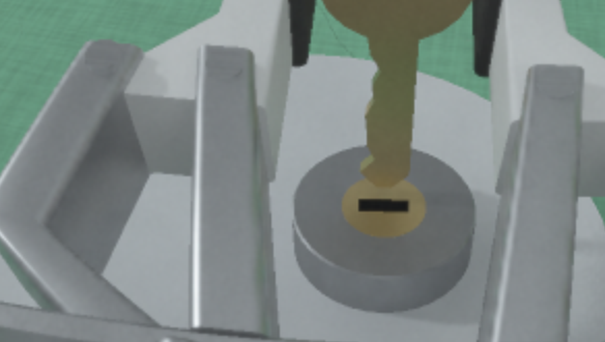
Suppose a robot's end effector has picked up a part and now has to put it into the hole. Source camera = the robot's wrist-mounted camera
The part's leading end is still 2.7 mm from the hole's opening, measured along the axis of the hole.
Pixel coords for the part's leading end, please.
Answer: (383, 182)

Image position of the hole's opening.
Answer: (384, 205)

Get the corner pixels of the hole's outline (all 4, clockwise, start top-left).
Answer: (358, 198), (409, 199), (409, 212), (358, 211)

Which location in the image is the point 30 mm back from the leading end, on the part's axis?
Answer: (392, 27)

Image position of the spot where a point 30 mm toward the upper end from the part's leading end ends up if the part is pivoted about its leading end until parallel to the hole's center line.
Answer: (389, 42)

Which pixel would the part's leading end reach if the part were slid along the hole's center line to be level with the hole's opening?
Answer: (383, 193)

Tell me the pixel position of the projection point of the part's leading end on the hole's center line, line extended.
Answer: (384, 195)

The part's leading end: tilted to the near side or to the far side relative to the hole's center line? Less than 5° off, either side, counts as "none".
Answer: Near side

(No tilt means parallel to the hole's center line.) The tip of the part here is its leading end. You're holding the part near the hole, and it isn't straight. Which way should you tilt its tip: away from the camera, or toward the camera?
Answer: away

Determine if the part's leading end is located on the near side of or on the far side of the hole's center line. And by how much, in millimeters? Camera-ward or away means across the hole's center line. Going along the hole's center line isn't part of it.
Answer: Far side, 2.9 mm

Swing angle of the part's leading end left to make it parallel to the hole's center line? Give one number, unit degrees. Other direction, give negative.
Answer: -1

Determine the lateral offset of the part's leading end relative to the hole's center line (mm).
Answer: 2.9 mm
